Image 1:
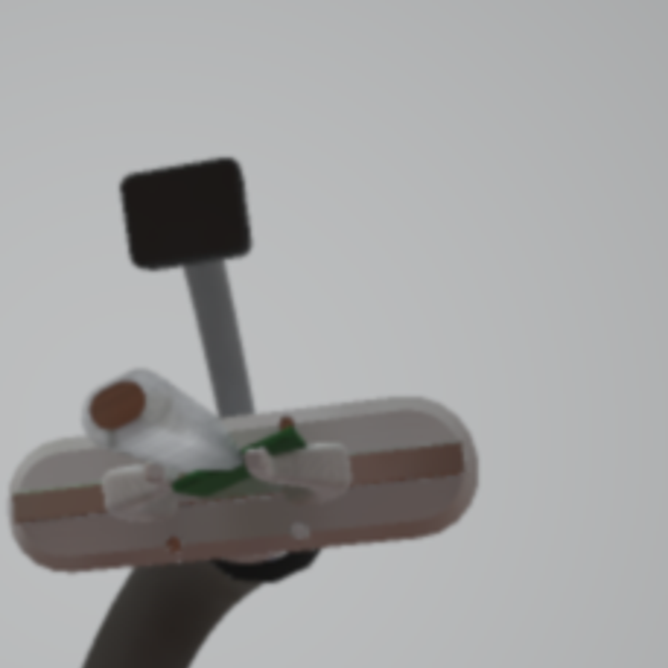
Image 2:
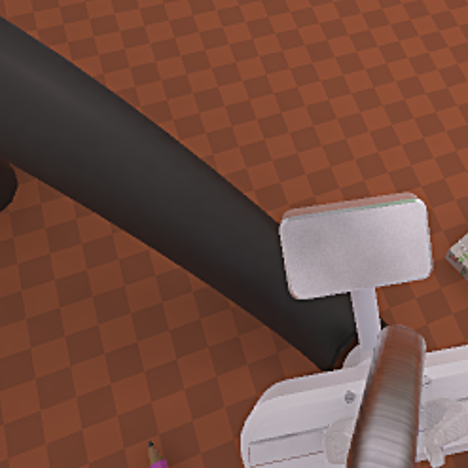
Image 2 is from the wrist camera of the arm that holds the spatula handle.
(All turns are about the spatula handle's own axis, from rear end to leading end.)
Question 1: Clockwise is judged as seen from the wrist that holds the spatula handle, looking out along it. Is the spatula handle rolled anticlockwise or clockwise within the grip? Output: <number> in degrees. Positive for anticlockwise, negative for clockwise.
-18
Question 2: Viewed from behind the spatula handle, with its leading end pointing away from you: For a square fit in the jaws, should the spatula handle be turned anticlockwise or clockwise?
anticlockwise
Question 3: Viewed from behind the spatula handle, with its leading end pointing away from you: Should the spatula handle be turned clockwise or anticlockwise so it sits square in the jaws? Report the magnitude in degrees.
anticlockwise, 18°
